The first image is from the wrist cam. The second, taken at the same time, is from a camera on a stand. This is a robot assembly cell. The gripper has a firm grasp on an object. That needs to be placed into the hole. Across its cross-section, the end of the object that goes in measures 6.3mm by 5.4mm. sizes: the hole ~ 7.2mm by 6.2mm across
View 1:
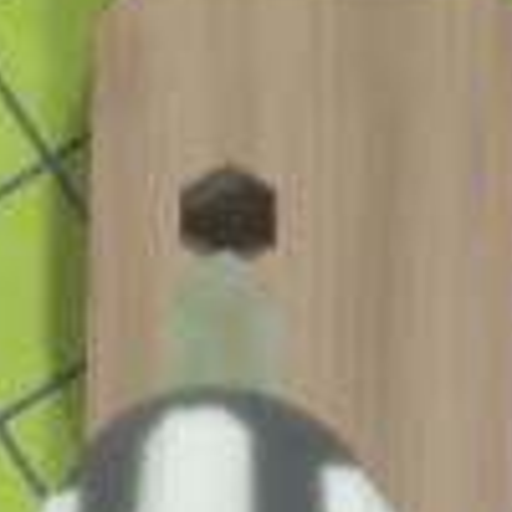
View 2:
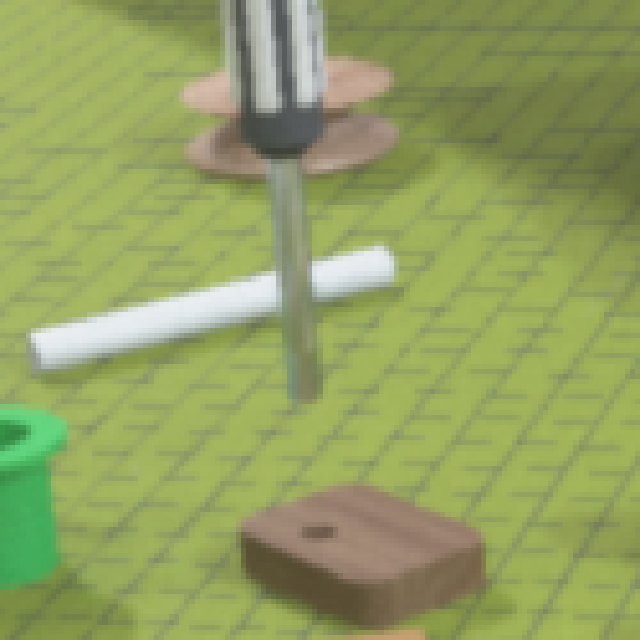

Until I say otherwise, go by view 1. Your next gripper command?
It's lined up and straight, so push it straight in.
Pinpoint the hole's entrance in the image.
[227, 217]
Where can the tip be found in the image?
[224, 302]
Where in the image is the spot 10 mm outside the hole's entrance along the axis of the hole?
[227, 248]
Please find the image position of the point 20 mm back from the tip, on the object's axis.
[222, 390]
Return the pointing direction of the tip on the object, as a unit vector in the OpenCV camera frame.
[0.05, -0.04, 1.00]
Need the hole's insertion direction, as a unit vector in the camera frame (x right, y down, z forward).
[0.05, -0.03, 1.00]
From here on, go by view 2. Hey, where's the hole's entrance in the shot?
[318, 532]
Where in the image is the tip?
[305, 399]
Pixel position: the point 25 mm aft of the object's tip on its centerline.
[293, 264]
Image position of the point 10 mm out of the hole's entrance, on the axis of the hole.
[313, 480]
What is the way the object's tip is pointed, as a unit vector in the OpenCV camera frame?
[0.08, 0.95, 0.30]
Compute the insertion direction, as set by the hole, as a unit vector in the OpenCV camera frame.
[0.08, 0.95, 0.29]
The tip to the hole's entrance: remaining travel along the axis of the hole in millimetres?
25.2 mm
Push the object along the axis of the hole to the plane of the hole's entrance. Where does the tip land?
[318, 533]
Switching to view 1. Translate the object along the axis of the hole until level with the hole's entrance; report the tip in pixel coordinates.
[227, 217]
